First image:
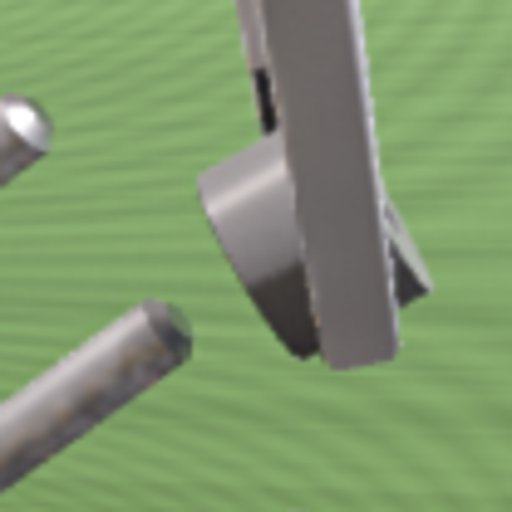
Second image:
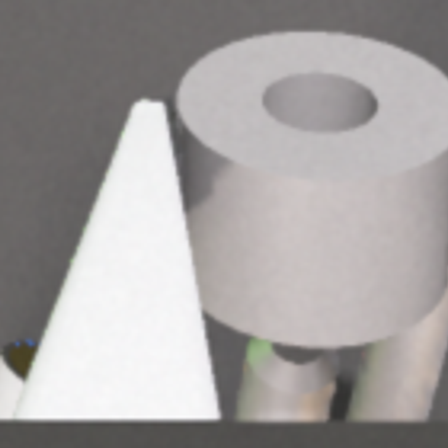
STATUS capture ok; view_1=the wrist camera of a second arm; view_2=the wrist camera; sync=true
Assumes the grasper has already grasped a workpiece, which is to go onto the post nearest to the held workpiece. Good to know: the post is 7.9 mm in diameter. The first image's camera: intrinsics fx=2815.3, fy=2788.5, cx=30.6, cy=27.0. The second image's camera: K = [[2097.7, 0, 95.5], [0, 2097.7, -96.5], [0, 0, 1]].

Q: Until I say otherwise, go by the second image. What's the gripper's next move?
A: Swing the workpiece's back end 7° to the right and 9° nearer to the camera, pivoting on its leading end. Then slide it straight on.
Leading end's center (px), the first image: (249, 268)
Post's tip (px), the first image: (179, 320)
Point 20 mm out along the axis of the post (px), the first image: (326, 214)
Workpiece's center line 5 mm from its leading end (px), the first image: (290, 245)
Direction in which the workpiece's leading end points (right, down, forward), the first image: [-0.85, 0.50, 0.16]
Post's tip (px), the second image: (296, 343)
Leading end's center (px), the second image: (310, 264)
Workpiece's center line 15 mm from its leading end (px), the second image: (319, 107)
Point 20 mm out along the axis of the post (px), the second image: (333, 172)
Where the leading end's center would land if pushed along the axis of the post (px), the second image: (293, 343)
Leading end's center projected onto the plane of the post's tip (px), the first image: (179, 319)
